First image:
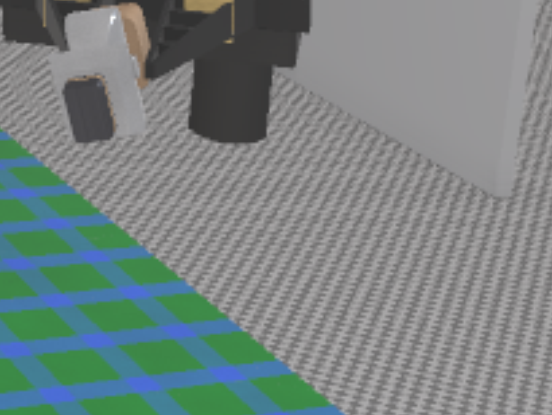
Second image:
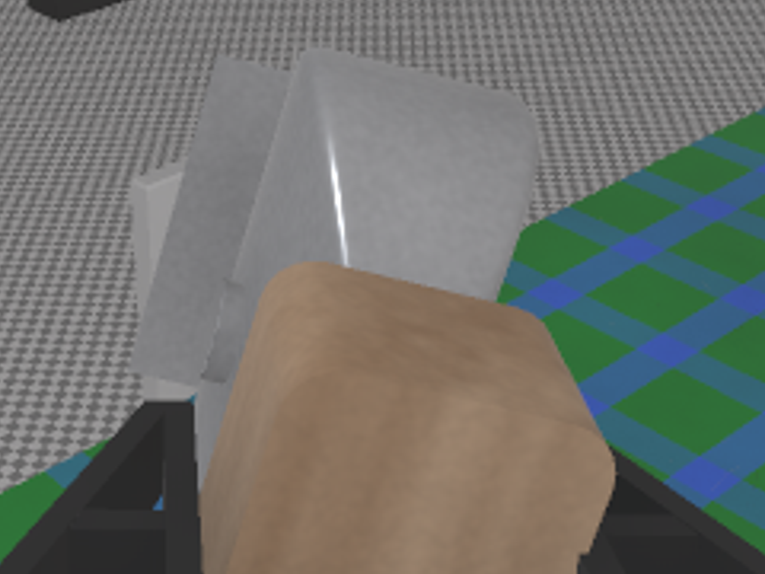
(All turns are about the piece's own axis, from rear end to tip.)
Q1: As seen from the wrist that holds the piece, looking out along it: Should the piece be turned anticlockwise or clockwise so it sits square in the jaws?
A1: anticlockwise
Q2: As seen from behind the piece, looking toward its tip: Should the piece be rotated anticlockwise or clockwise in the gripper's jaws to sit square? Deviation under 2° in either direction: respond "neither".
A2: anticlockwise
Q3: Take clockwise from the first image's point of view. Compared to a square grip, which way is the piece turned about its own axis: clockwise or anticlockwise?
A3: anticlockwise
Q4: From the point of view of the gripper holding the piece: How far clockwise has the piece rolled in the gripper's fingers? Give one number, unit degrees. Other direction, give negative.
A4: 14.0
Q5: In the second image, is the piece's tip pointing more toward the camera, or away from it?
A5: away
